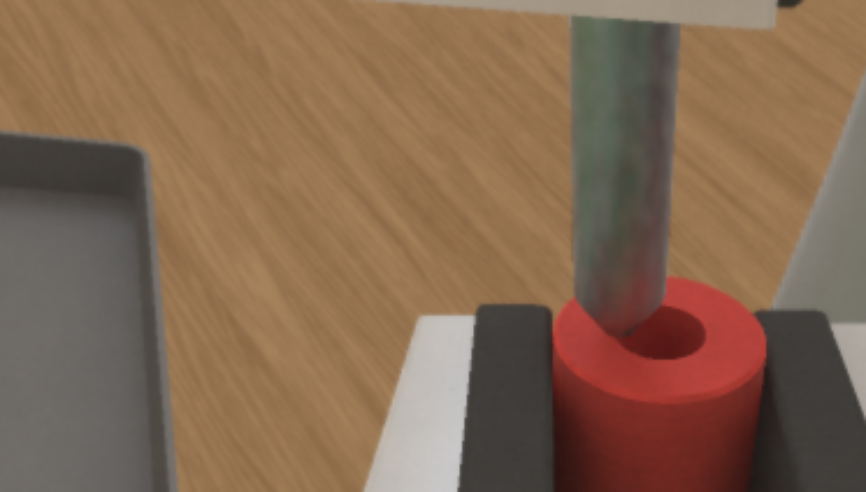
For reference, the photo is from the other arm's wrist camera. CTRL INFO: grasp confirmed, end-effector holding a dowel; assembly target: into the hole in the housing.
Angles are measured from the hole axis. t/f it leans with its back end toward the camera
true
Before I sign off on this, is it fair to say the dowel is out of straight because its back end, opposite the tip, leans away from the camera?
No
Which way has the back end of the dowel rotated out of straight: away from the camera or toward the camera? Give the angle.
Toward the camera, 14°
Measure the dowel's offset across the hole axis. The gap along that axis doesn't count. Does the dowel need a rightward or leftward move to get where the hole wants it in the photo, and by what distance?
Rightward, 3.3 mm
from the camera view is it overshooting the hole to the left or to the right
to the left
